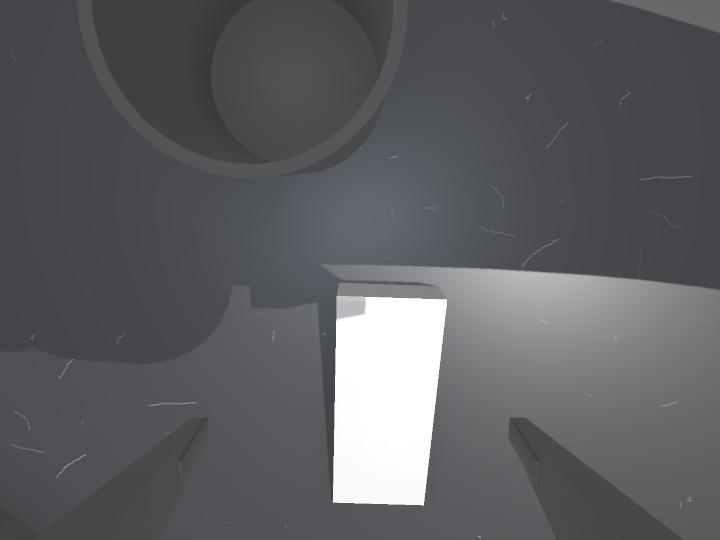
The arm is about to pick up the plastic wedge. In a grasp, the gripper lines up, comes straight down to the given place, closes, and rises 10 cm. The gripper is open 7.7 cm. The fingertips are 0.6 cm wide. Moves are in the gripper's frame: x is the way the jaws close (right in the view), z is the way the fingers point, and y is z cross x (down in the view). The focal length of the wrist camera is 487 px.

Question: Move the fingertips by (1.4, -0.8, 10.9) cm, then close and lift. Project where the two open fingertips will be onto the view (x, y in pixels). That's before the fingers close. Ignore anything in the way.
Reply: (308, 291) and (470, 291)

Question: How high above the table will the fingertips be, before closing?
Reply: 0.5 cm

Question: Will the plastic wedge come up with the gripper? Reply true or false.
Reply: true

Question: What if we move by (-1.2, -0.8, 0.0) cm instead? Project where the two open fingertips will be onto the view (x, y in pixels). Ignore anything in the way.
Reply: (160, 398) and (464, 399)

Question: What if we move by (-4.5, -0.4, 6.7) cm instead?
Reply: (145, 328) and (342, 328)

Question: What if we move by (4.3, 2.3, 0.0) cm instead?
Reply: (376, 508) and (664, 508)

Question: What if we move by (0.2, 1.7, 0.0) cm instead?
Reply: (219, 485) and (511, 486)

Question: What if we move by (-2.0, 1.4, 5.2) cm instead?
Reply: (200, 388) and (409, 388)

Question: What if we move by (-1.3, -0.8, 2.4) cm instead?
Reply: (188, 363) and (443, 363)

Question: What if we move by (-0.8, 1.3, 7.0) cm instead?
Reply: (243, 367) and (434, 367)
